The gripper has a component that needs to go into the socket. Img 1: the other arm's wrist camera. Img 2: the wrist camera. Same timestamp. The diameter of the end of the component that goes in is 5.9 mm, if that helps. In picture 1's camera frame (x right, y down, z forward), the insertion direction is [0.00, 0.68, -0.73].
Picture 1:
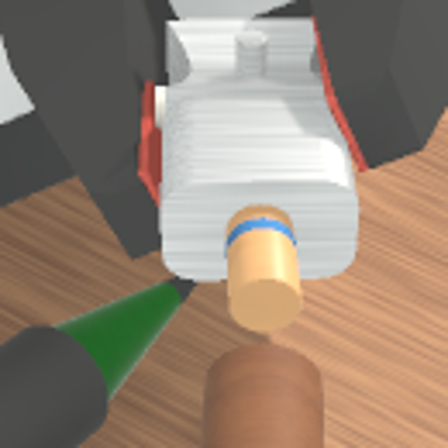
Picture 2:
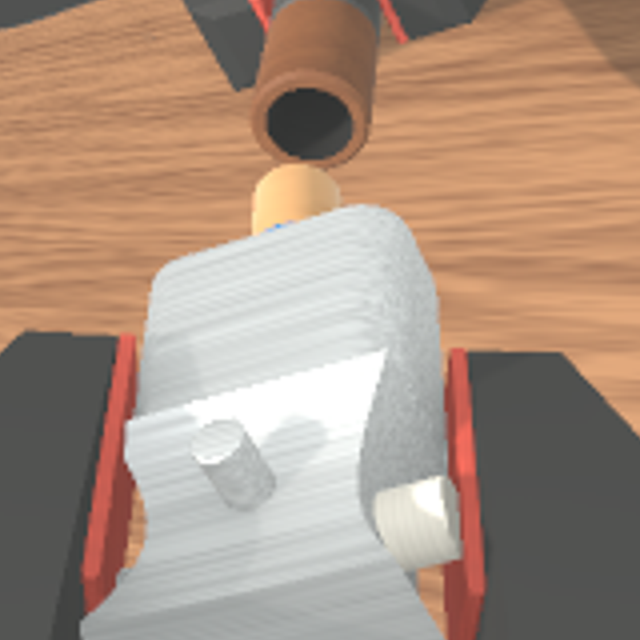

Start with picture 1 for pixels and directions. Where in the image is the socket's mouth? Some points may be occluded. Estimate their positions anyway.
[263, 382]
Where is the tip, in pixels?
[265, 306]
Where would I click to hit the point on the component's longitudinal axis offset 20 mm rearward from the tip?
[254, 166]
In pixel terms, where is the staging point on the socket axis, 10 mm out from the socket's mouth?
[266, 294]
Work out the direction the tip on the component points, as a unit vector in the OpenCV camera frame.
[0.07, 0.67, -0.74]
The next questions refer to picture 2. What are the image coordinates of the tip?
[297, 197]
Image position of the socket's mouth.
[309, 124]
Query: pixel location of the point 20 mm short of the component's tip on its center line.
[289, 410]
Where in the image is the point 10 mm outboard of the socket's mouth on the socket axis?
[295, 210]
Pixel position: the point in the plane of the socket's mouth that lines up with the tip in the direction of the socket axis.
[309, 124]
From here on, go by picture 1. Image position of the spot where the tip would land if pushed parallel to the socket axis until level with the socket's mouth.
[263, 382]
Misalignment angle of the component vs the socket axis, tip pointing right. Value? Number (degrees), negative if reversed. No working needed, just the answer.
4
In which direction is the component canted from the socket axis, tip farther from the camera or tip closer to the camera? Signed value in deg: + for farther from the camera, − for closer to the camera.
-2
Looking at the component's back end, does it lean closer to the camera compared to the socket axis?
no
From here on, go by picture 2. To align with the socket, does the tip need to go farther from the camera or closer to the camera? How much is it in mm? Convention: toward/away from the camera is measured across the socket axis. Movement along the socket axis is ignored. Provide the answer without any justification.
0.0 mm
